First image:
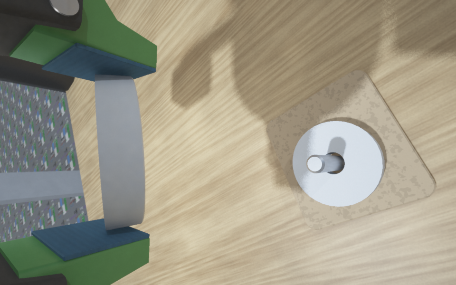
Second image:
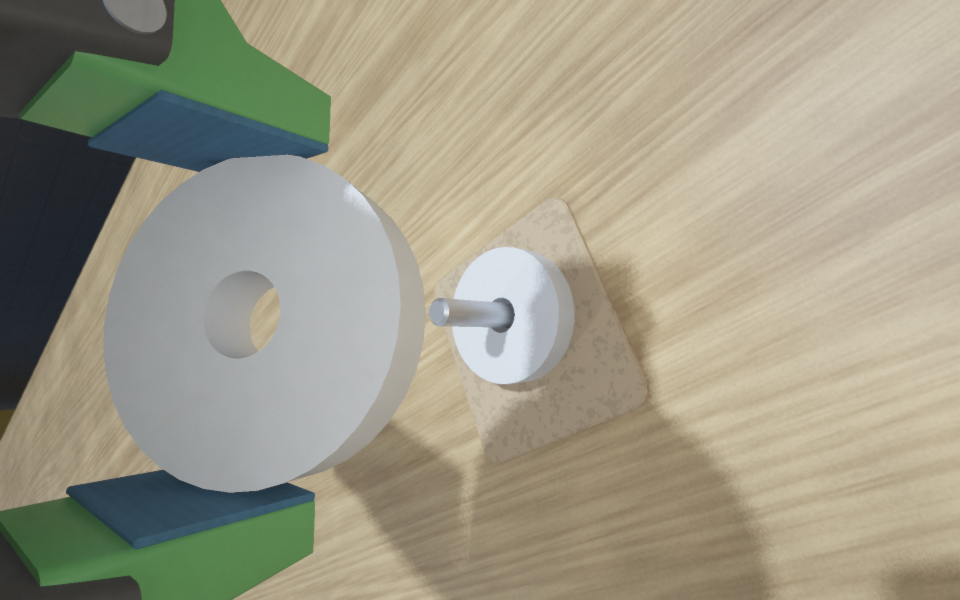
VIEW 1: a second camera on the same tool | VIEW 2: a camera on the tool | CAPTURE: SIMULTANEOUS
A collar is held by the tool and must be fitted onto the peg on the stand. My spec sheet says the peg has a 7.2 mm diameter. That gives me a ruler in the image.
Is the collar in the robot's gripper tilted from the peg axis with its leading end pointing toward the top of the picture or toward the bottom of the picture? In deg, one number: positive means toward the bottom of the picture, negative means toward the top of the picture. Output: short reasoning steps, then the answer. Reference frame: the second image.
Leading end at (283, 322)
10 mm back along its center line: (230, 311)
If it were straight, that would be at (202, 320)
The difference has a component of 10.3 px toward the top of the picture
At about 8.81 px/mm, that's 10.3 / 8.81 = 1.2 mm
Its rear end leans asin(1.2 / 10) = 7° that way, so its leading end points toward the bottom of the picture
So: 7

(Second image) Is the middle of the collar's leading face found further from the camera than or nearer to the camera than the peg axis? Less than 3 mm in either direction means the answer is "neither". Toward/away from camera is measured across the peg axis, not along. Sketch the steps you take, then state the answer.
The second image: leading end at (283, 322), peg at (436, 311)
The first image: leading end at (134, 149), peg at (314, 164)
Let g be the gap along the axis, d the offset away from the second image's camera, and s the offset downward in the second image
s ≈ 2.8 mm
In the second image it looks 19.7 mm out along the axis: 0.72 g + 0.7 d - 0.01 s = 19.7
In the first image it looks 46.2 mm out along the axis: 0.31 g - 0.94 d - 0.1 s = 46.2
Solving: g = 57.1 mm, d = -30.6 mm
So: nearer

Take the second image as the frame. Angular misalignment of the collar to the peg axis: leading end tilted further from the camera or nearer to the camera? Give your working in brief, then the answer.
If it were straight, the collar would be seen about 62° from end-on
It's seen about 35° from end-on
Its rear end leans 62 - 35 = 27° nearer to the camera, so its leading end points further from the camera
So: further

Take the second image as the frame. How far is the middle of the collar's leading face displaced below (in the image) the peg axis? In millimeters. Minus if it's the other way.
2.8

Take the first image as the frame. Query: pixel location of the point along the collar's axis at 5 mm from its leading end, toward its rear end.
(114, 151)

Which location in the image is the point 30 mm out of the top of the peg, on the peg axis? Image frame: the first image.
(279, 165)

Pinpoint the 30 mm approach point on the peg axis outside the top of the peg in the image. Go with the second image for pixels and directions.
(331, 306)

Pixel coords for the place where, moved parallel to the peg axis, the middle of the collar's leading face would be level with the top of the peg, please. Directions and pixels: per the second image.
(535, 328)

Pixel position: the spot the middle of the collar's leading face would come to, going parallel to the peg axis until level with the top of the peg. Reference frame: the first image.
(247, 153)

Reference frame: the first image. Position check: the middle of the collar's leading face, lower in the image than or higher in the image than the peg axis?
higher

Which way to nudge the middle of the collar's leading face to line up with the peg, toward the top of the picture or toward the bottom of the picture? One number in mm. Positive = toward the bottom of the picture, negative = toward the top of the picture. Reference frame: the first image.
4.0
